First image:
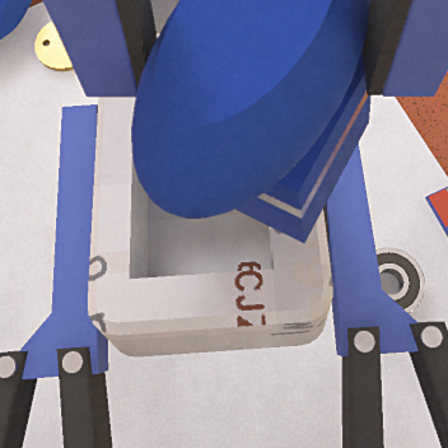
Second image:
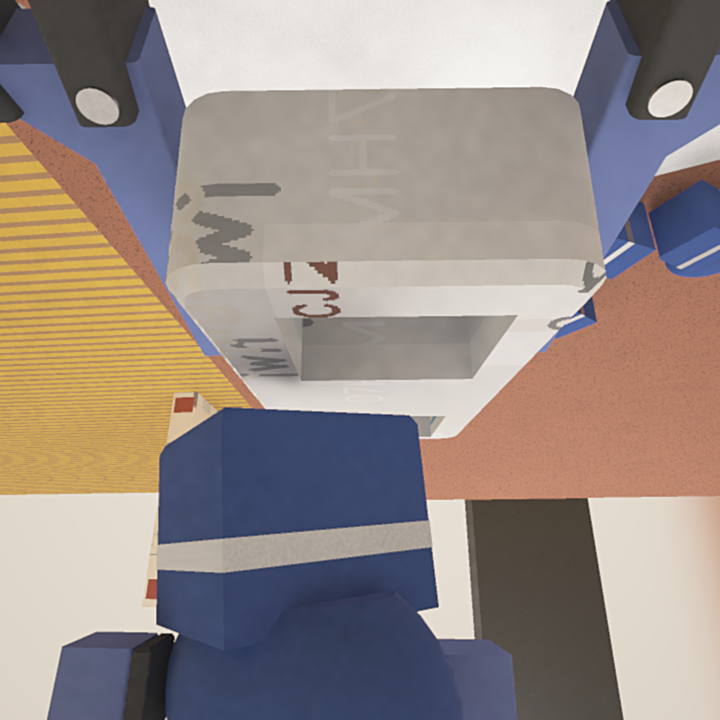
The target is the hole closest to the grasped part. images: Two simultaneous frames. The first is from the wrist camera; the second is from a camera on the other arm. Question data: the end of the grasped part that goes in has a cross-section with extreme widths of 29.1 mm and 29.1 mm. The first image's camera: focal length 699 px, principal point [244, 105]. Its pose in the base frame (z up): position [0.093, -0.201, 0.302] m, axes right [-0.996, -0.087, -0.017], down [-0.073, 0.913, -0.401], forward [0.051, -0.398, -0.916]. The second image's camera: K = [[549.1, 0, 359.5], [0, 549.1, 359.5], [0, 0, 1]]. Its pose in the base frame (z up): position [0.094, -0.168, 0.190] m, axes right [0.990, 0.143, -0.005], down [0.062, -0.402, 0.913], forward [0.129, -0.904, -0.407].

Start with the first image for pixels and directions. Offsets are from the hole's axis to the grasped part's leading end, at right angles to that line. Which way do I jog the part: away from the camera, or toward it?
toward
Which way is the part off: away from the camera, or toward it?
away
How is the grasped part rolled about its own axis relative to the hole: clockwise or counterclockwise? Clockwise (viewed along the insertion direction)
Clockwise
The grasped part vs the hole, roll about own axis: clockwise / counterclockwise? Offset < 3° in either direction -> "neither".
Clockwise
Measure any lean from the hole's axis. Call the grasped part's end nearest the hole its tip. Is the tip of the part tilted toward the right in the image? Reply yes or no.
yes
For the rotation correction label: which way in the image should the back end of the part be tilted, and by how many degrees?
Right, 4°
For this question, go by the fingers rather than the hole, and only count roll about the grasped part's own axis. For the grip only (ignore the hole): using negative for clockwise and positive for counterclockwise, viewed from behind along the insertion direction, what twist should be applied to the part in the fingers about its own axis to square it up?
30°
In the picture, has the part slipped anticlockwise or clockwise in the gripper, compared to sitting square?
clockwise
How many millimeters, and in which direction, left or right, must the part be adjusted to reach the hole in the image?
16.8 mm, left
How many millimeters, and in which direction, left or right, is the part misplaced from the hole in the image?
16.8 mm, right
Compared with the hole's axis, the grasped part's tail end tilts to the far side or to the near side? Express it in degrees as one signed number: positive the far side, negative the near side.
1
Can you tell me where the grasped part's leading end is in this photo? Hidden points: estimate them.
[273, 154]
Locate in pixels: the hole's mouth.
[199, 206]
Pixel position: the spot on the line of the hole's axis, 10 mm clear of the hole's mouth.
[194, 187]
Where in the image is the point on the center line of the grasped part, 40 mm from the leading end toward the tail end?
[254, 41]
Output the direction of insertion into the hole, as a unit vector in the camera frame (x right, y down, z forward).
[0.04, 0.51, 0.86]
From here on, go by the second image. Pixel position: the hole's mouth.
[390, 353]
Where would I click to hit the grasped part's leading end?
[282, 430]
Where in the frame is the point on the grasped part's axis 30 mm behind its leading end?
[292, 649]
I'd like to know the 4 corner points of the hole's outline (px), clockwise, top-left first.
[274, 317], [518, 315], [472, 379], [301, 381]
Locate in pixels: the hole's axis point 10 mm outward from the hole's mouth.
[392, 421]
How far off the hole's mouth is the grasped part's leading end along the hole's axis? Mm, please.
10.2 mm
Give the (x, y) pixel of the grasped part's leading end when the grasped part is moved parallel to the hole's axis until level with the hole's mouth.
[284, 366]
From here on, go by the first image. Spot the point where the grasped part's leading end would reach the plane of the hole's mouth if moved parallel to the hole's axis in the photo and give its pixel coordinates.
[273, 175]
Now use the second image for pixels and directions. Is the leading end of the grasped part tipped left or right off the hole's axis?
Left
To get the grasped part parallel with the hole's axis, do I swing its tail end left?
Yes
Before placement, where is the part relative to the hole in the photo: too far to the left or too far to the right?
It's too far to the left.
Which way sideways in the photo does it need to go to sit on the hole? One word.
right
